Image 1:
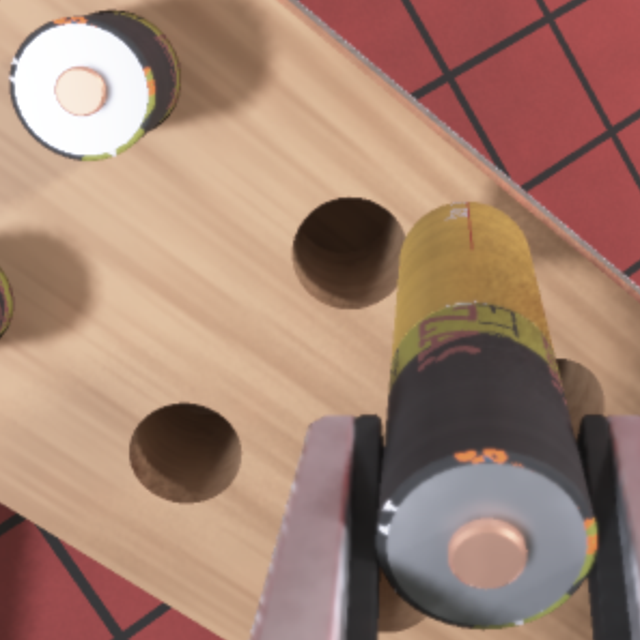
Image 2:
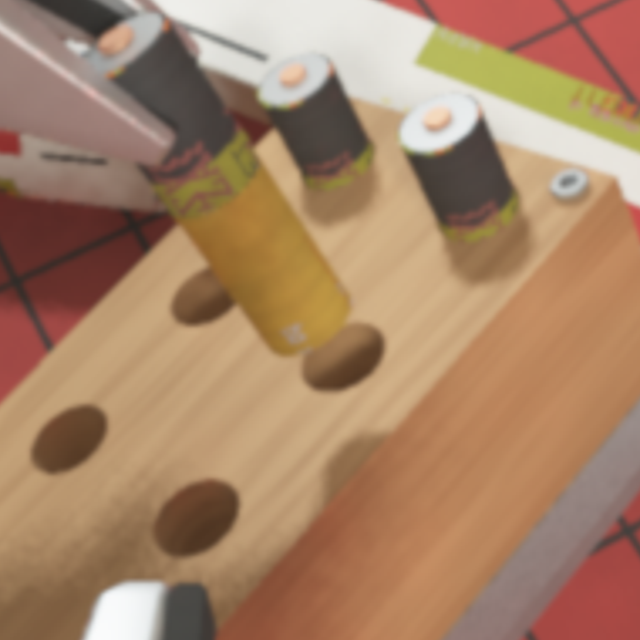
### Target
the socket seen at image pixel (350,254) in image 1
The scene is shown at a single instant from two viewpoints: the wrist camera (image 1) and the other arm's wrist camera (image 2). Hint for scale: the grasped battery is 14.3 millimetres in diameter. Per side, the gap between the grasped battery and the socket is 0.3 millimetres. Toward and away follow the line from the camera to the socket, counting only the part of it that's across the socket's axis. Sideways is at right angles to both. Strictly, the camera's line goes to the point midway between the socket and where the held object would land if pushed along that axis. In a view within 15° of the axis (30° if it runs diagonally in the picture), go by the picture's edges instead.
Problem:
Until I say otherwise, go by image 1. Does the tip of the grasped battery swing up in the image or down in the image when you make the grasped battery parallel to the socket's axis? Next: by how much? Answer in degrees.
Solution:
Down, 7°

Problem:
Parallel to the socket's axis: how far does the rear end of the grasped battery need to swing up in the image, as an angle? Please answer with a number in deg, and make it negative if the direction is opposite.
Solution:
7

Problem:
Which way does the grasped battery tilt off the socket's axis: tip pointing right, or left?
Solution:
Right

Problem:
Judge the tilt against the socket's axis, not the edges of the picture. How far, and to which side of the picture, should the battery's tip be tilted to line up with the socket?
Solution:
7° to the left

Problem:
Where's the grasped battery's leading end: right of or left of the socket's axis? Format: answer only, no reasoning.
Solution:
Right

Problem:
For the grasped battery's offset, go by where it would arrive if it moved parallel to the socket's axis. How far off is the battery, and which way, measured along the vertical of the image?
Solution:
4 mm toward the top
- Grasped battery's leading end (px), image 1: (464, 262)
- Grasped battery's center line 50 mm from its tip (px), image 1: (486, 547)
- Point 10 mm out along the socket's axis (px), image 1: (353, 275)
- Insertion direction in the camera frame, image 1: [-0.10, -0.31, 0.95]
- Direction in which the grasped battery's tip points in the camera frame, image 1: [0.02, -0.42, 0.91]
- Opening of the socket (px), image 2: (343, 357)
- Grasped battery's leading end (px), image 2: (310, 323)
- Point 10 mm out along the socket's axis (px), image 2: (318, 316)
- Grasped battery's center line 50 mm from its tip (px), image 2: (119, 45)
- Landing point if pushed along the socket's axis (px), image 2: (361, 407)
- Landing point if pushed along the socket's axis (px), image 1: (442, 222)

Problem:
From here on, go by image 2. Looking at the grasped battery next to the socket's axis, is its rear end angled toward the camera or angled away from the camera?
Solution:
Away
